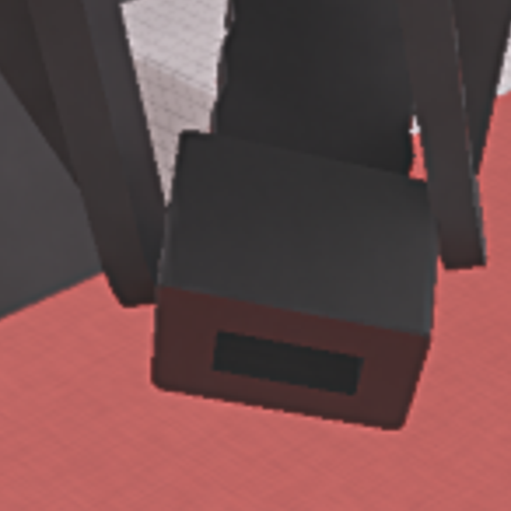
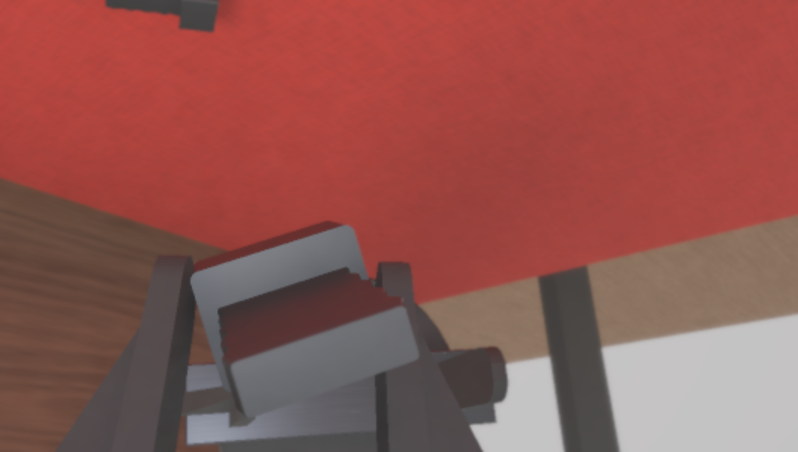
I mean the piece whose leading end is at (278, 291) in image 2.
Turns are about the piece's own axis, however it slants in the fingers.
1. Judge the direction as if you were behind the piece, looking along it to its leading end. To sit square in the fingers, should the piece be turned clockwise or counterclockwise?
Clockwise
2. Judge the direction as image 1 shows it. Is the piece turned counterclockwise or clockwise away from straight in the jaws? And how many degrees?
19° clockwise
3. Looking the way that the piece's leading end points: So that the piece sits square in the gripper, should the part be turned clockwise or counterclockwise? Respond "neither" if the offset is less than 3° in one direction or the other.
Clockwise
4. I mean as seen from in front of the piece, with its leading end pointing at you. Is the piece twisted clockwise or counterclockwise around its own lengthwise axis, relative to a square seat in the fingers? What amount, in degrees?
19° clockwise
